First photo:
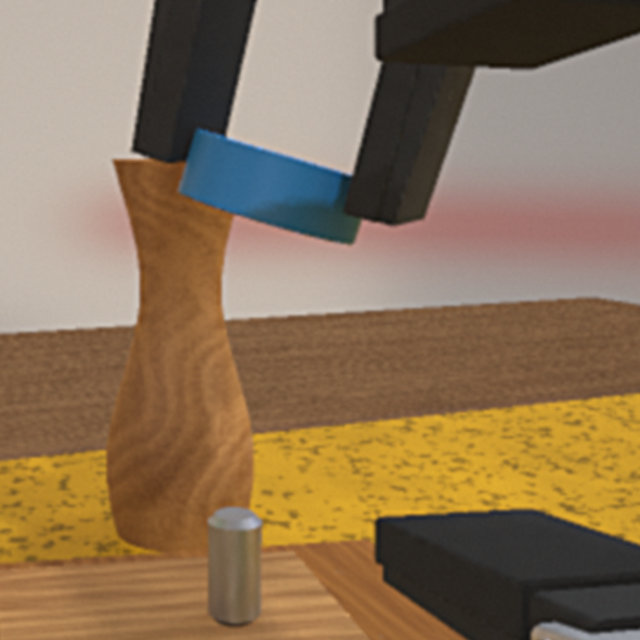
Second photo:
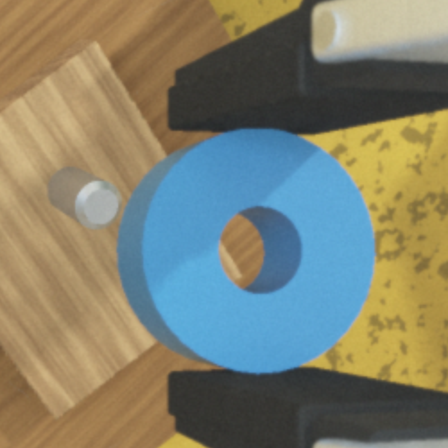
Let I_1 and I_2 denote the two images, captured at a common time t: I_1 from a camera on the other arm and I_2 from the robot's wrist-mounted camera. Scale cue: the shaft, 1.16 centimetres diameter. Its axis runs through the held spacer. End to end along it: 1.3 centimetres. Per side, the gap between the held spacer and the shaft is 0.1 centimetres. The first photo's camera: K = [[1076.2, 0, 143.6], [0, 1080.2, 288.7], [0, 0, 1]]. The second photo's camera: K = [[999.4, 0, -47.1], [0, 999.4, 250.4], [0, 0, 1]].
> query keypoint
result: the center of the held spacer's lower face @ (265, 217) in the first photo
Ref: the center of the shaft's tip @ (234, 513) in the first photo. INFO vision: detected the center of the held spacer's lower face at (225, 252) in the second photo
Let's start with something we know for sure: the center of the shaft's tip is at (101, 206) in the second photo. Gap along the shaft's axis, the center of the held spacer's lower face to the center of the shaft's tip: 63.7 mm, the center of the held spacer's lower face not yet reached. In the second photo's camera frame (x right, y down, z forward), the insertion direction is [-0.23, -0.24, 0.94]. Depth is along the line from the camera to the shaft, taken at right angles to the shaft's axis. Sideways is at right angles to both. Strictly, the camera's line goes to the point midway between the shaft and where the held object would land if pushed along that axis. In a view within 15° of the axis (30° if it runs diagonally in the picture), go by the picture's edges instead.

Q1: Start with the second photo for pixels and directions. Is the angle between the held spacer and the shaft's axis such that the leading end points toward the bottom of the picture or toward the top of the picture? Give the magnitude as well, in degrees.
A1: Down, 12 degrees
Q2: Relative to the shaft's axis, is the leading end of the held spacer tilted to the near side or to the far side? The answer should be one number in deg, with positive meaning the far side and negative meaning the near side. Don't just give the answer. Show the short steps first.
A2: Leading end at (225, 252)
10 mm back along its center line: (251, 250)
If it were straight, that would be at (255, 267)
The difference has a component of 10.8 px to the near side
At about 5.45 px/mm, that's 10.8 / 5.45 = 2.0 mm
Its tail end leans asin(2.0 / 10) = 12° that way, so its leading end points to the far side
=> 12
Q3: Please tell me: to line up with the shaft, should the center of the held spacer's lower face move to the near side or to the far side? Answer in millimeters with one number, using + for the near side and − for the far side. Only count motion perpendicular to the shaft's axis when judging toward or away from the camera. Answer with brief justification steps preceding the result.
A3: The second photo: leading end at (225, 252), shaft at (101, 206)
The first photo: leading end at (265, 217), shaft at (234, 513)
Let g be the gap along the axis, d the offset away from the second photo's camera, and s the offset downward in the second photo
s ≈ -3.3 mm
In the second photo it looks 22.0 mm out along the axis: 0.41 g + 0.91 d + 0.02 s = 22.0
In the first photo it looks 60.5 mm out along the axis: 0.95 g - 0.22 d + 0.24 s = 60.5
Solving: g = 63.5 mm, d = -4.4 mm
=> -4.4
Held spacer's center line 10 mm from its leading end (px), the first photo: (279, 171)
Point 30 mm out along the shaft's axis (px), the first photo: (236, 376)
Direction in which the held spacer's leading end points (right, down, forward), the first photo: [-0.28, 0.95, 0.16]
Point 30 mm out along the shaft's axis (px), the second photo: (155, 235)
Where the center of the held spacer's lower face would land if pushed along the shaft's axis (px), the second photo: (91, 185)
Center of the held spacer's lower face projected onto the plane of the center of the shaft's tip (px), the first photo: (261, 513)
